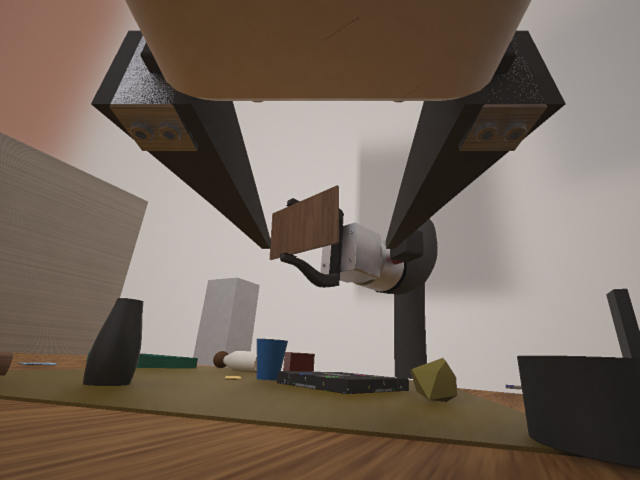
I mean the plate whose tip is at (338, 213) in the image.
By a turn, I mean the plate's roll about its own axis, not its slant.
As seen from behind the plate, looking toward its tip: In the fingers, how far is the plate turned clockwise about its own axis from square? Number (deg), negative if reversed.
5
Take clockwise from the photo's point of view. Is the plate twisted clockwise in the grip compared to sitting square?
No
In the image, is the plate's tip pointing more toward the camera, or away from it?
Toward
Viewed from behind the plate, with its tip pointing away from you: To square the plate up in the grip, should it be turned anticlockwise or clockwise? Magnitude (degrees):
Anticlockwise, 5°
